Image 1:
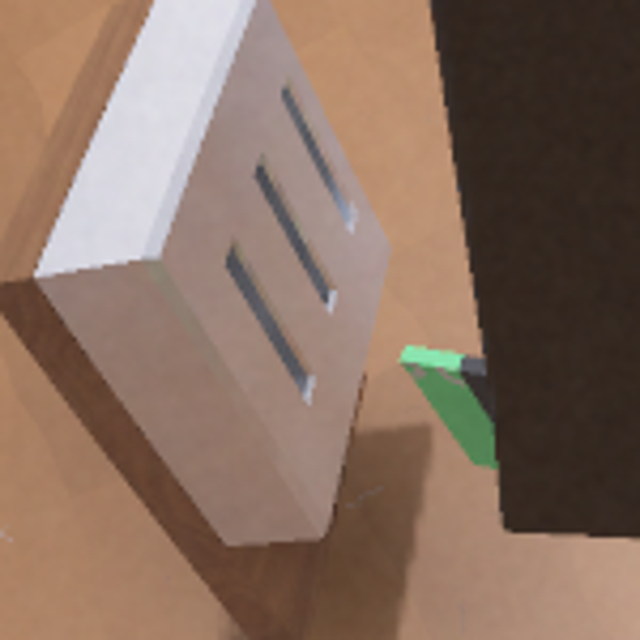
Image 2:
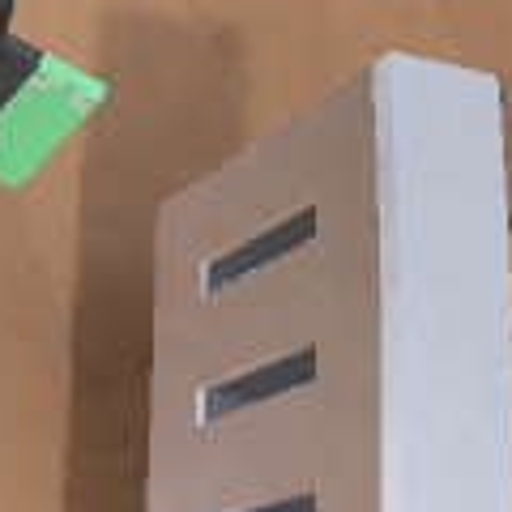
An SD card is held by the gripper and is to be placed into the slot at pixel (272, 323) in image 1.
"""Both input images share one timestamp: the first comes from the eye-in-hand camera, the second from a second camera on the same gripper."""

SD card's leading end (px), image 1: (440, 407)
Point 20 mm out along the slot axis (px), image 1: (416, 303)
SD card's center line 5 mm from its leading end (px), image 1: (475, 414)
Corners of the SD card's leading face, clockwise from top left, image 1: (405, 345), (478, 450), (472, 464), (398, 360)
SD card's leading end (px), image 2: (58, 140)
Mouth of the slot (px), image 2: (254, 249)
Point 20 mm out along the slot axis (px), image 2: (98, 222)
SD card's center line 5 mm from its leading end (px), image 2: (21, 120)
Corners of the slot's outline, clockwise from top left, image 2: (202, 264), (312, 201), (312, 233), (202, 292)
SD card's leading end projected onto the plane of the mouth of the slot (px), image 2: (227, 173)
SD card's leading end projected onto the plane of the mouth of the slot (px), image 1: (273, 426)
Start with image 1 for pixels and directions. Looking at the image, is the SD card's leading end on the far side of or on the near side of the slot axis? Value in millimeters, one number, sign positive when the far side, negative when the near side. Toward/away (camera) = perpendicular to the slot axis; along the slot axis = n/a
-3.3
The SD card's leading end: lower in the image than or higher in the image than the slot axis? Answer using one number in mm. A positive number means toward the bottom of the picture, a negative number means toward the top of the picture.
13.0
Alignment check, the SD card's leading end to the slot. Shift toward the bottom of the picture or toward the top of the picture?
Up
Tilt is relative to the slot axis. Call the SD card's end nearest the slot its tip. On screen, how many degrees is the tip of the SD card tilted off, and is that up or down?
14°, up
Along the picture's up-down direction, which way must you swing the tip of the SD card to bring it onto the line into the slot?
Downward
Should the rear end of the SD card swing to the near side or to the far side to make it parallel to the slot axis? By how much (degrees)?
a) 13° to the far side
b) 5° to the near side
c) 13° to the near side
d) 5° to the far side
a
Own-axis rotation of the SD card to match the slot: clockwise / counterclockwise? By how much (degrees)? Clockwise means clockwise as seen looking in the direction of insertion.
7° clockwise
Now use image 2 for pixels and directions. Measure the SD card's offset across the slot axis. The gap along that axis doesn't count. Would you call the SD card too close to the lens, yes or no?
No
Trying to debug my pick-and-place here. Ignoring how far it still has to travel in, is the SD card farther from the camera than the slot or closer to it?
Farther
